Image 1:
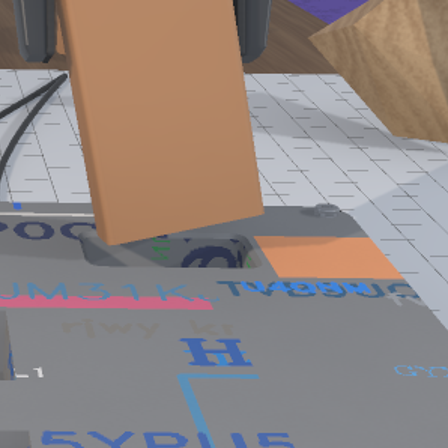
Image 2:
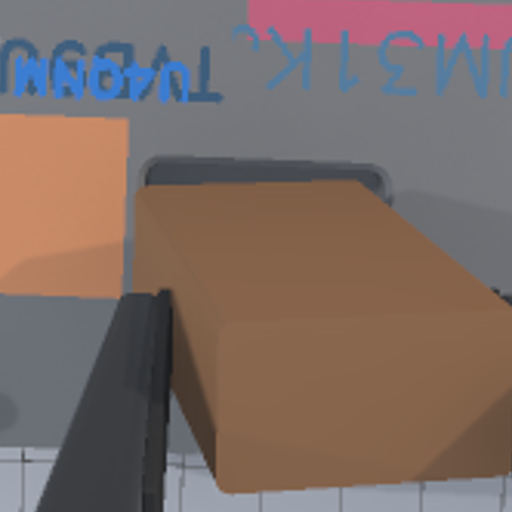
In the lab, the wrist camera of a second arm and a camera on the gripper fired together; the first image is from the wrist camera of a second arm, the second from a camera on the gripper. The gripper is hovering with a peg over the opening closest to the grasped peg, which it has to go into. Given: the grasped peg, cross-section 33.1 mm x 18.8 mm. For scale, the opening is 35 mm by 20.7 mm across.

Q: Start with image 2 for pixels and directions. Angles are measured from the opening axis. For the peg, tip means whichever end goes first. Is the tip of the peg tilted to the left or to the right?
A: The tip is tilted to the left.
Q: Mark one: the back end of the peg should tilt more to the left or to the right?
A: left
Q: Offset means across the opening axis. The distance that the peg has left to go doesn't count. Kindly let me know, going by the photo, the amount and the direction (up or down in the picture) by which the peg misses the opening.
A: Down, 1 mm
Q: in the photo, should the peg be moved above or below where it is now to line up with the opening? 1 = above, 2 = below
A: 1
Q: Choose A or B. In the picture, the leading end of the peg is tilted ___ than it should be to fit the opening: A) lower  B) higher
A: B
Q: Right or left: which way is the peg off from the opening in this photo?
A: It's off to the left.
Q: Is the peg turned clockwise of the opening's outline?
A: No.
